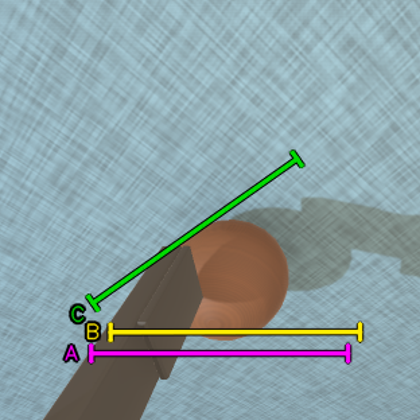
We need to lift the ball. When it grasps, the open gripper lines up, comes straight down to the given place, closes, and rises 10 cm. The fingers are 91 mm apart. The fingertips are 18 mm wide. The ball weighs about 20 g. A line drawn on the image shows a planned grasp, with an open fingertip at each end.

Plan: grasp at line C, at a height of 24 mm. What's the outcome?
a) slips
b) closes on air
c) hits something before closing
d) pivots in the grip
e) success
a
